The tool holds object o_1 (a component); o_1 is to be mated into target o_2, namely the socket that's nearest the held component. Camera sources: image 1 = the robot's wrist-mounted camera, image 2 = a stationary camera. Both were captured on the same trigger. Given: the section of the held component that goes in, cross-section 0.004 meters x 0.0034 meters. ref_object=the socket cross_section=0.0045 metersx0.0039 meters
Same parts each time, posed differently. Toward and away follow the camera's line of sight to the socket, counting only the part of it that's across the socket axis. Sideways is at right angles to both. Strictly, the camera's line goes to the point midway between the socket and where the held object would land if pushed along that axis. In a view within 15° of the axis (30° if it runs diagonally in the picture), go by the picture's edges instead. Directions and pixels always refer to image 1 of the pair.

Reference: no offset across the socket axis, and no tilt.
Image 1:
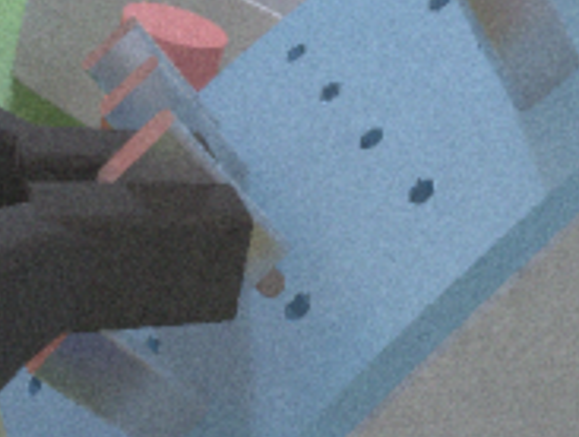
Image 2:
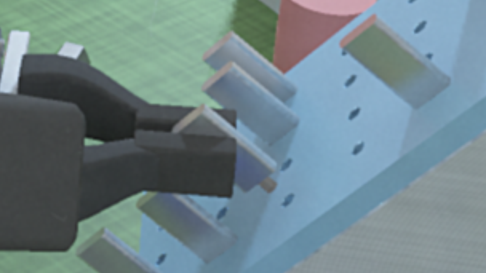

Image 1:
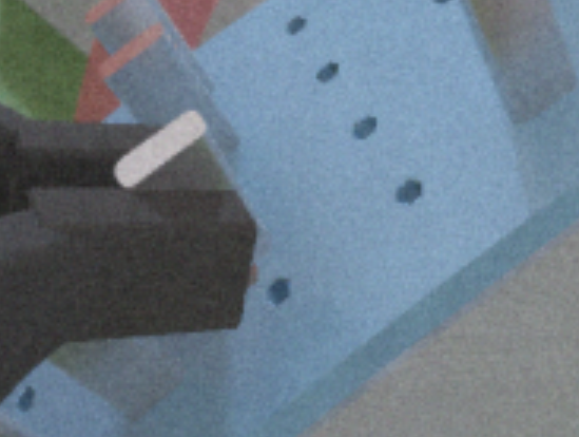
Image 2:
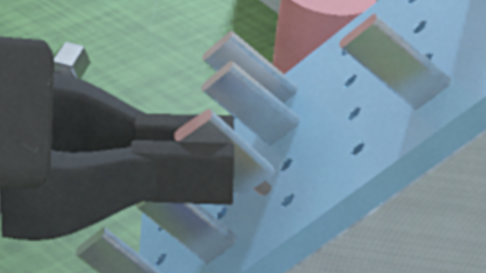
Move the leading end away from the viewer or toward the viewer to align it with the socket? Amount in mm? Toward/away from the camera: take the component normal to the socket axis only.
toward, 0.4 mm
